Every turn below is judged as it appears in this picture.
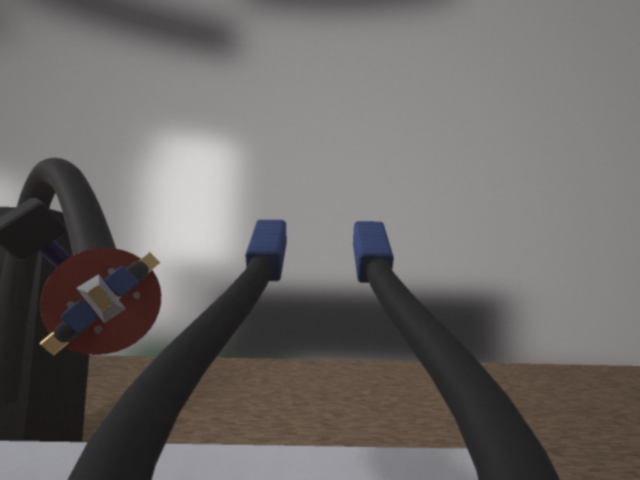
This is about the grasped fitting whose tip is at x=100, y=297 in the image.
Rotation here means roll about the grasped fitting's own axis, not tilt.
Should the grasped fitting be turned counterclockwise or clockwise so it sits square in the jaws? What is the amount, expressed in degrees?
counterclockwise, 8°
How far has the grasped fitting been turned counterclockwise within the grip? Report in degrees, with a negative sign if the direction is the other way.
-8
